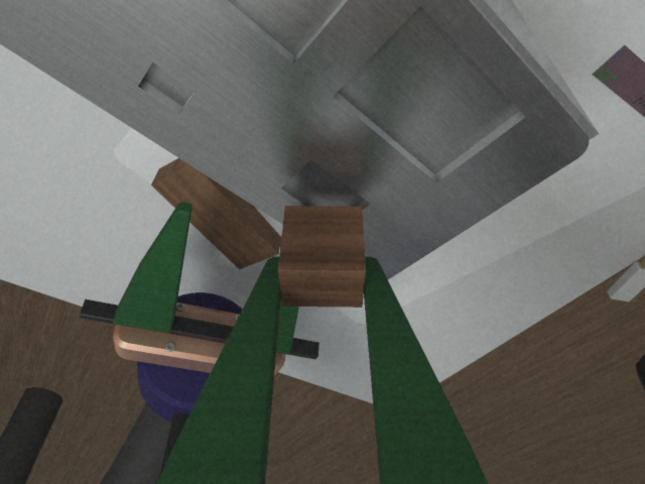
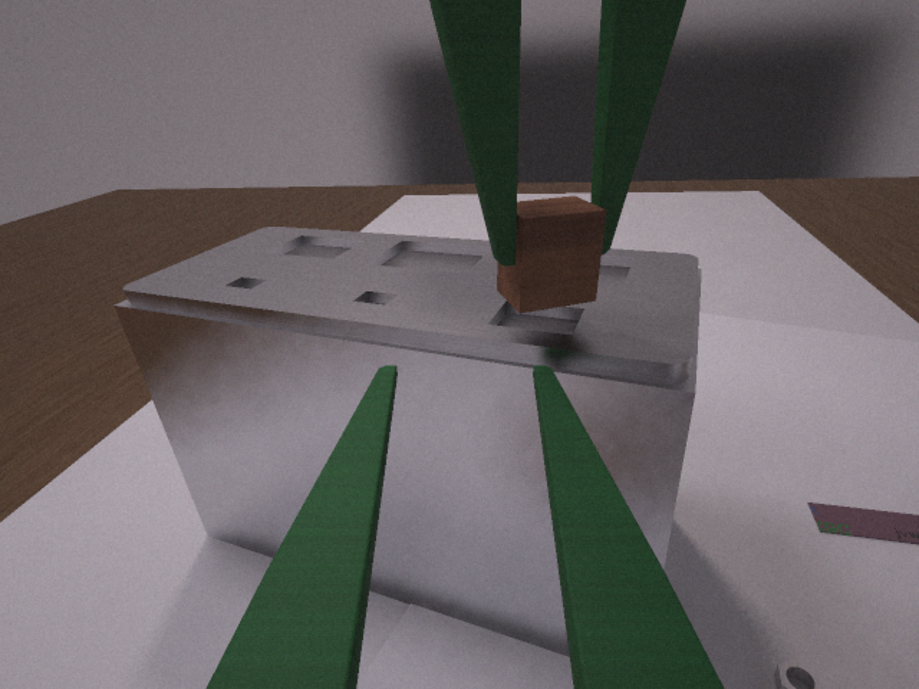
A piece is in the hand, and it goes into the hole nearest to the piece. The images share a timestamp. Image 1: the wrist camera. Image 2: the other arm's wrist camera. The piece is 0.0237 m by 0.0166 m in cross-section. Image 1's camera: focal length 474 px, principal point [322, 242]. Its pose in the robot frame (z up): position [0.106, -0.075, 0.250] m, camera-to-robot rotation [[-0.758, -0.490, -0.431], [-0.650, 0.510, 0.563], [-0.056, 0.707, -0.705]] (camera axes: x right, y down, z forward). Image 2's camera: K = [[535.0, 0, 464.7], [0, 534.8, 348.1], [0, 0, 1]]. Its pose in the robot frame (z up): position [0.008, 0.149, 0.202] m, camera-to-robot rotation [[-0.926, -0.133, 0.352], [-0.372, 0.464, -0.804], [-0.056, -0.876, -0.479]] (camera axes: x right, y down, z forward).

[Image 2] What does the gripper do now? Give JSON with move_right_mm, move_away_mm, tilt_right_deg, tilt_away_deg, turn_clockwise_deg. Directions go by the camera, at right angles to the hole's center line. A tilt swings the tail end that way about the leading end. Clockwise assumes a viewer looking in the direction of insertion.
{"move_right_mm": -2.3, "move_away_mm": 3.3, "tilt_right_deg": -3, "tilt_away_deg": 0, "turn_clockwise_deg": 41}
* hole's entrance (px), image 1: [323, 198]
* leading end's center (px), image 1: [323, 224]
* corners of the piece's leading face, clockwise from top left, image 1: [285, 205], [362, 205], [359, 243], [288, 242]
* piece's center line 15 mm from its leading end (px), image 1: [322, 260]
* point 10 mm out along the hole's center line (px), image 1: [321, 219]
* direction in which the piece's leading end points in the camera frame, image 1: [0.02, -0.73, 0.69]
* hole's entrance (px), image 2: [537, 316]
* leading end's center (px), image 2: [545, 296]
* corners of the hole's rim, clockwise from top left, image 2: [506, 300], [584, 308], [572, 334], [487, 324]
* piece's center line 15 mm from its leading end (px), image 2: [548, 246]
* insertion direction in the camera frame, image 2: [0.06, 0.88, 0.48]
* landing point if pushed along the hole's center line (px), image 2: [544, 321]
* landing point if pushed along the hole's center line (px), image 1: [324, 208]
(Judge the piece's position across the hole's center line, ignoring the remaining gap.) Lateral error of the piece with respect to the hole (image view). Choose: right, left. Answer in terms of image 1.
Right
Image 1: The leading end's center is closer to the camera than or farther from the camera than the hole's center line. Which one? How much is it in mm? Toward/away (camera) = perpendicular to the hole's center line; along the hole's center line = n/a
4.0 mm farther
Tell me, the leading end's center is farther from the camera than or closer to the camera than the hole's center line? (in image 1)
farther
